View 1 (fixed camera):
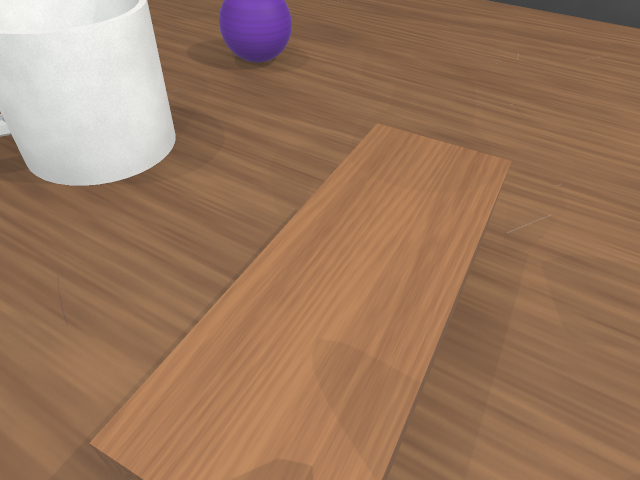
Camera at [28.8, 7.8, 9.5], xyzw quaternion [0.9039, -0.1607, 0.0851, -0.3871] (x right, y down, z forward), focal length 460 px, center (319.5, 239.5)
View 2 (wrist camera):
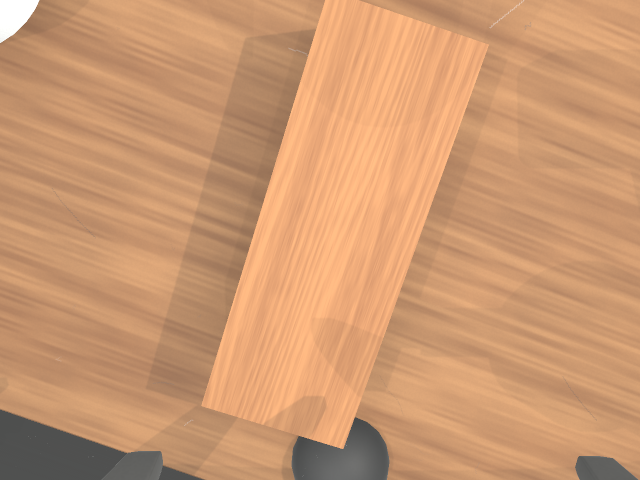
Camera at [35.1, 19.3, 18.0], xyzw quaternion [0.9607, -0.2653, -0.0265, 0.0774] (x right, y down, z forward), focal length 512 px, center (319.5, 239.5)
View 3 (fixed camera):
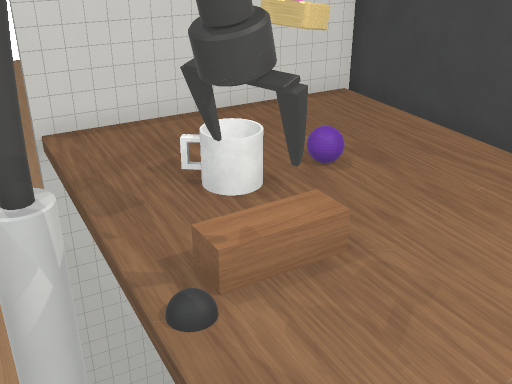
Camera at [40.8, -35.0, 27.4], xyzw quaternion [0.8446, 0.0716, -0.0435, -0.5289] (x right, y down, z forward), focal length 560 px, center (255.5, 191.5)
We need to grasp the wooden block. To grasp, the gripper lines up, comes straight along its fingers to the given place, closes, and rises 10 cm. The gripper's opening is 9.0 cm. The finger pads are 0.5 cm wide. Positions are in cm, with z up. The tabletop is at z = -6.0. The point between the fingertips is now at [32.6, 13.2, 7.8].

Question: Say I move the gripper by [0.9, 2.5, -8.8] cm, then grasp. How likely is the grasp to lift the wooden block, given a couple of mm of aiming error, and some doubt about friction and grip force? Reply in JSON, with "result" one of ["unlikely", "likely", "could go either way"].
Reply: {"result": "could go either way"}
